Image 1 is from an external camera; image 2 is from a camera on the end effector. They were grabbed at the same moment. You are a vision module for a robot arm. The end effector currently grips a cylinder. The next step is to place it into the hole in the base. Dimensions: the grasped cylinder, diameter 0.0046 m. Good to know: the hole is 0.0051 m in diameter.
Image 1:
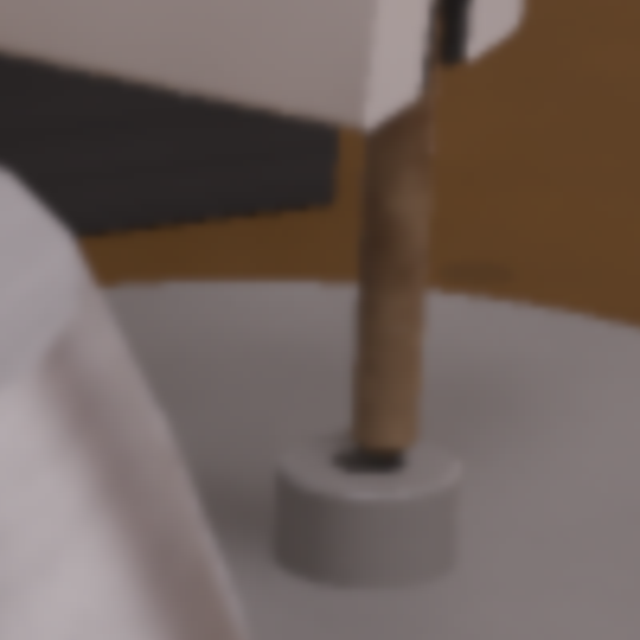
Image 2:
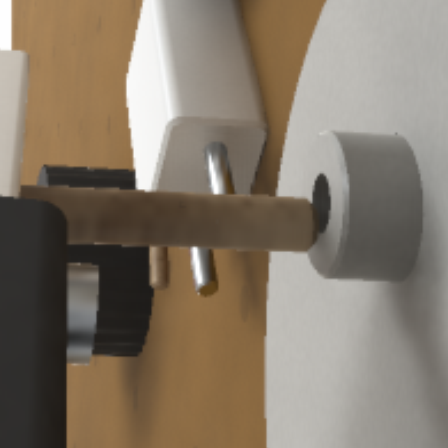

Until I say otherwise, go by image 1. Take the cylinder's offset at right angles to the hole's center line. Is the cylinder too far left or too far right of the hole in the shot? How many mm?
Right, 1 mm
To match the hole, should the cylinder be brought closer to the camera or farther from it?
Closer
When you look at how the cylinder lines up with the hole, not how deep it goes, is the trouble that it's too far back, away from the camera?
Yes
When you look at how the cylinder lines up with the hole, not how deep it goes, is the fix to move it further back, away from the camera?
No
